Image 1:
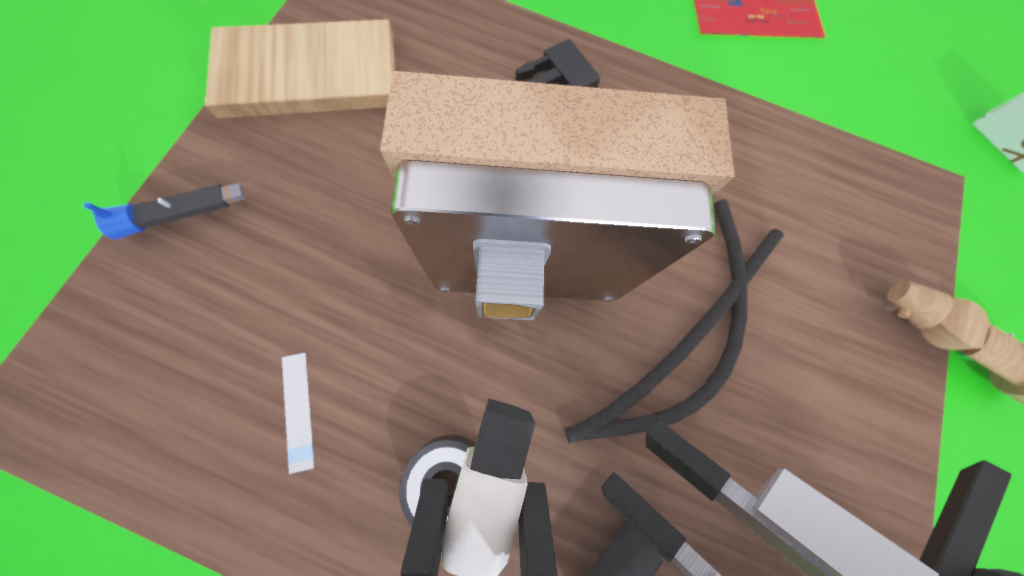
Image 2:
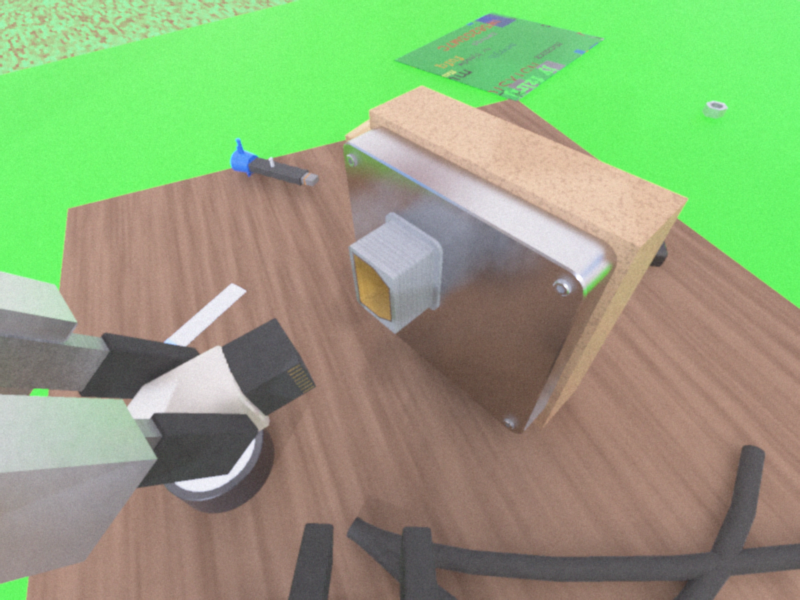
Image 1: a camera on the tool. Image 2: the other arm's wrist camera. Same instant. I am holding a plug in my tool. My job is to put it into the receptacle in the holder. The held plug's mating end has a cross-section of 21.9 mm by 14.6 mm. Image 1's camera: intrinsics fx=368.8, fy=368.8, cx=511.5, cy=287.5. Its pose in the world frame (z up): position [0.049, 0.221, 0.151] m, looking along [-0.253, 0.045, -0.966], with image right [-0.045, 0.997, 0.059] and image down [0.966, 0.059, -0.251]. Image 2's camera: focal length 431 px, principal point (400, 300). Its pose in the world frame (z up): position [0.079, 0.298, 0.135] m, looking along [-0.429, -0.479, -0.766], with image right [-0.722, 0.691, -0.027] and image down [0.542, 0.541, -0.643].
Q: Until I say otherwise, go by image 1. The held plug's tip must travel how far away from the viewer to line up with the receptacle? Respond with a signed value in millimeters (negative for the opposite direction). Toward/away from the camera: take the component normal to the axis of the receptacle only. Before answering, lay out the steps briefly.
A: Image 1: tip at (510, 410), receptacle at (507, 311)
Image 2: tip at (298, 355), receptacle at (373, 291)
Let g be the gap along the axis, d the offset away from image 1's camera, and s the offset to the right in image 1
s ≈ 2.3 mm
In image 1 it looks 30.3 mm out along the axis: 0.98 g + 0.19 d = 30.3
In image 2 it looks 2.5 mm across the axis (down is positive): 0.62 d + 0.79 s = 2.5
Solving: g = 30.7 mm, d = 1.1 mm
Answer: -1.1

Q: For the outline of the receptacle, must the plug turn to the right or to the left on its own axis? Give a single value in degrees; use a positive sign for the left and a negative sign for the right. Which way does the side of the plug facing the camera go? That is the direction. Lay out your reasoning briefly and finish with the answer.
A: Across its tip, its midline runs from (487, 403) to (533, 416)
Matched to the receptacle, that would run from (487, 403) to (533, 416)
So it's rolled about 0°
Answer: 0

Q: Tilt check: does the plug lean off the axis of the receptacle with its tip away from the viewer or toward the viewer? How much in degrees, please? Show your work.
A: If it were straight, the plug would be seen about 94° from end-on
It's seen about 100° from end-on
Its rear end leans 100 - 94 = 6° away from the viewer, so its tip points toward the viewer
Answer: 6° toward

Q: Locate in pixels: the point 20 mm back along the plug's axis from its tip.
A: (492, 476)

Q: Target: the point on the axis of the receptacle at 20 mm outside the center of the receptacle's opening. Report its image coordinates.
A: (504, 374)

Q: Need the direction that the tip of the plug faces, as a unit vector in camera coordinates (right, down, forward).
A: [0.27, -0.95, 0.14]

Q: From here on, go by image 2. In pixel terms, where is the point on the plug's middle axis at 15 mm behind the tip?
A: (249, 383)

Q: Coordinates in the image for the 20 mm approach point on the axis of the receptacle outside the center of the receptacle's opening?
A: (322, 327)

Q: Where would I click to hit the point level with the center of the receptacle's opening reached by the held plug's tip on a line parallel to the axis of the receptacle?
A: (378, 297)

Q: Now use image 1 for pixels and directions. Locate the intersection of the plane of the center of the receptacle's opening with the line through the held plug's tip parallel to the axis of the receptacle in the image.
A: (514, 312)

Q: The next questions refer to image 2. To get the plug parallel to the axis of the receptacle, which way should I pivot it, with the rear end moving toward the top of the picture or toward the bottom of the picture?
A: down

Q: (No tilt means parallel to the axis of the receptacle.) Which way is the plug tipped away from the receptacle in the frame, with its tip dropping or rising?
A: dropping
